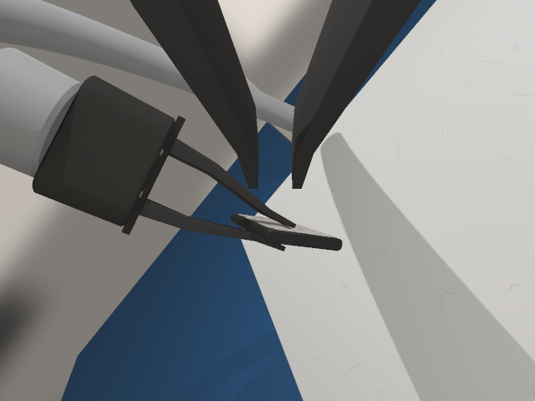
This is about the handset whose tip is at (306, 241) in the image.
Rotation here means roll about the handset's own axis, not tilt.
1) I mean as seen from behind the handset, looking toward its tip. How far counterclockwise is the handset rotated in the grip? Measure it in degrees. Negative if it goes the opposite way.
-16

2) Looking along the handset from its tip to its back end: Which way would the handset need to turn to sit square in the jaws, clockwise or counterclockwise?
Clockwise

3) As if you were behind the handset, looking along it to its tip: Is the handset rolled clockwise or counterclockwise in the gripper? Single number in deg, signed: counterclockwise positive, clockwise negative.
-16
